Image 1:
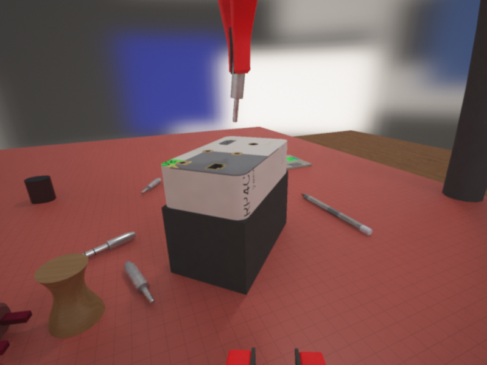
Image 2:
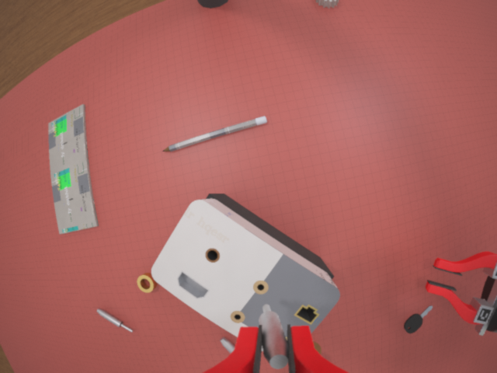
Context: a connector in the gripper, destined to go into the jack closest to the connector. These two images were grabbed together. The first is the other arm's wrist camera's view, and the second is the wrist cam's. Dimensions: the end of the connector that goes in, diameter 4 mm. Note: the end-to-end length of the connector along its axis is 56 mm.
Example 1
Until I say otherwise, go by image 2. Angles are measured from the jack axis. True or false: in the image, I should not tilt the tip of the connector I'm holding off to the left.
True

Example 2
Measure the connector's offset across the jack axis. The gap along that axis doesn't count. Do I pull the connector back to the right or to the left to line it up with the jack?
left

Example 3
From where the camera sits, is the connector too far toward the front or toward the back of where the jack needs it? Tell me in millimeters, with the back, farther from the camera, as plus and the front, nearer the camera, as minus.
+1 mm

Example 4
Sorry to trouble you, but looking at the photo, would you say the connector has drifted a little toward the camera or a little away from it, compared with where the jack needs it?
away

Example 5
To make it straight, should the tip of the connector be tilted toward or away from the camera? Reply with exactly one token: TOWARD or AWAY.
TOWARD

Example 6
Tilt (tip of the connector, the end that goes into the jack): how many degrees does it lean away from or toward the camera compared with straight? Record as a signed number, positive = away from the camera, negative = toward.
6°

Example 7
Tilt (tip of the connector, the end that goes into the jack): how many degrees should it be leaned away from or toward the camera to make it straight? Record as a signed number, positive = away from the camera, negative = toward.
-6°
